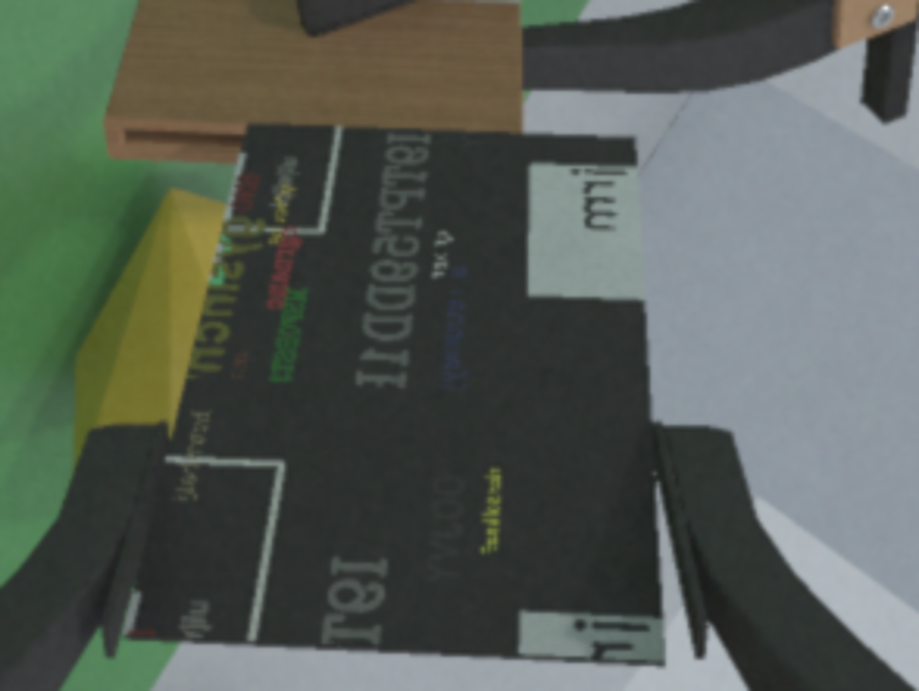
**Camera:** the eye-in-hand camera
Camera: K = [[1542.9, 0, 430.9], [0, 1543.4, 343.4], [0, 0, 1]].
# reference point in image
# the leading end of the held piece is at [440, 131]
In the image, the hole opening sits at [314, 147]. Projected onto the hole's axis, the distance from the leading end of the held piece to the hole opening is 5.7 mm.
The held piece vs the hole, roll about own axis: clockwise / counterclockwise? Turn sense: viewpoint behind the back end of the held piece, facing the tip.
Counterclockwise
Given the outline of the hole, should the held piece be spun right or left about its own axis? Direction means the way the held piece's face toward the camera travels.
Right
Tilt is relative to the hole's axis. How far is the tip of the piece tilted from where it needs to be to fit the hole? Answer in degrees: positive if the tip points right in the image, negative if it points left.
+2°
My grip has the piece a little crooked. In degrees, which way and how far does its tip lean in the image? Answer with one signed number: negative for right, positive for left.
-2°
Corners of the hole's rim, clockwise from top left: [124, 132], [503, 150], [502, 162], [125, 144]
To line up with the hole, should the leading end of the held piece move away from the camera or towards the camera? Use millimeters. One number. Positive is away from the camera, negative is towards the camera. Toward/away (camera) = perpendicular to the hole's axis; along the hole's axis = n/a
9
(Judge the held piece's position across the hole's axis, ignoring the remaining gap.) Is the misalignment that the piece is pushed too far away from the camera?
No
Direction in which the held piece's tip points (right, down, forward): [0.06, -0.70, 0.71]
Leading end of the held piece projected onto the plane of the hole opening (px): [441, 107]
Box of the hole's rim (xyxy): [124, 132, 503, 162]
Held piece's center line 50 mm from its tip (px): [416, 390]
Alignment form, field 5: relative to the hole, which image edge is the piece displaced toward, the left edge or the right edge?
Right edge
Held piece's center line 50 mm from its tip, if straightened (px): [430, 391]
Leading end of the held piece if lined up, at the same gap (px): [310, 172]
